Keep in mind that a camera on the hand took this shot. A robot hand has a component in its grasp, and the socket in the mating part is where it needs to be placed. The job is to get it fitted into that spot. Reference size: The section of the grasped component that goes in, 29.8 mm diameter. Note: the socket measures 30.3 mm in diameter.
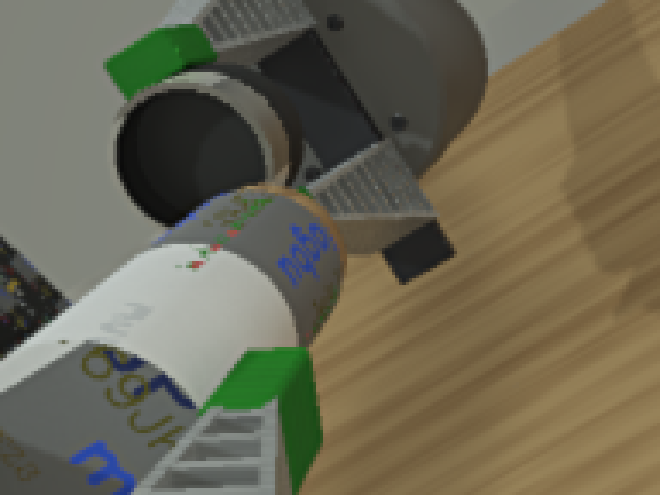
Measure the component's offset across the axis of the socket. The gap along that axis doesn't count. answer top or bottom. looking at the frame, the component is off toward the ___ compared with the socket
bottom
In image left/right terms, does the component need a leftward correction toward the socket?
Yes
